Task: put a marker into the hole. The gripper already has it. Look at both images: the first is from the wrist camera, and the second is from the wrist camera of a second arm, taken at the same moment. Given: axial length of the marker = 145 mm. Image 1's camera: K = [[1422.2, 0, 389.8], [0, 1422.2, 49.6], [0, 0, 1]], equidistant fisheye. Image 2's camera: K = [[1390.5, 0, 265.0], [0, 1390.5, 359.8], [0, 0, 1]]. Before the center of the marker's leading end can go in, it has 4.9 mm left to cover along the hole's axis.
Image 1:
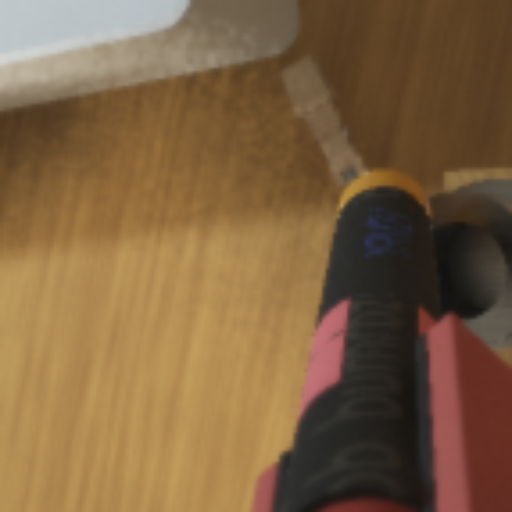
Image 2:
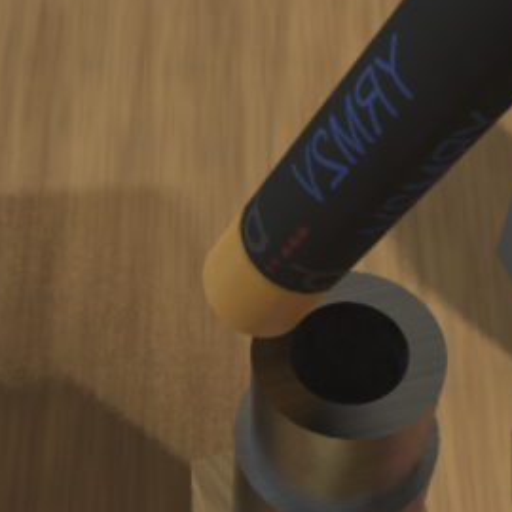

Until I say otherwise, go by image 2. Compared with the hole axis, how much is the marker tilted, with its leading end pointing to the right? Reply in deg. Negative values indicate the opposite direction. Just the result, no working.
-20
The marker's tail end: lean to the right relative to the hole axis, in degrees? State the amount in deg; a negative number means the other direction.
20
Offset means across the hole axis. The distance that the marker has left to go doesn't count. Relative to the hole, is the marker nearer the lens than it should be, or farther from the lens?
Farther
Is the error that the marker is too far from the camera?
Yes
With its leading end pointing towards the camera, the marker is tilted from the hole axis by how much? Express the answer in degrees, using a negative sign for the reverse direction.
-5
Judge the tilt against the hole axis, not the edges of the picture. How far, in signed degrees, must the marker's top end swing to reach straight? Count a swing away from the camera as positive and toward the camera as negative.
+5°
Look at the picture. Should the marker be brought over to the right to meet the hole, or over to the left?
right
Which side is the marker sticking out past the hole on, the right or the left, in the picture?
left
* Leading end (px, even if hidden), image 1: [384, 213]
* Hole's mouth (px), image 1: [458, 271]
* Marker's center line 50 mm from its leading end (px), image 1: [380, 300]
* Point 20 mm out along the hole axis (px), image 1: [421, 279]
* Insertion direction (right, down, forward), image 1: [0.31, 0.09, 0.94]
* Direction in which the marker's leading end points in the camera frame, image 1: [0.01, -0.10, 0.99]
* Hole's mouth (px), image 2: [349, 352]
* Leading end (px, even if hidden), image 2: [253, 288]
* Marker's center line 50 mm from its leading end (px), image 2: [435, 77]
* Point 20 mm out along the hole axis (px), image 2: [362, 264]
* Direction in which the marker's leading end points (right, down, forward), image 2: [-0.37, 0.37, 0.85]
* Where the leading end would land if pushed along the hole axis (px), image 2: [252, 308]
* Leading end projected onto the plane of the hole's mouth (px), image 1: [394, 213]
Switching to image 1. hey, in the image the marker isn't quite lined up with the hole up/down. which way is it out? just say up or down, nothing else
up
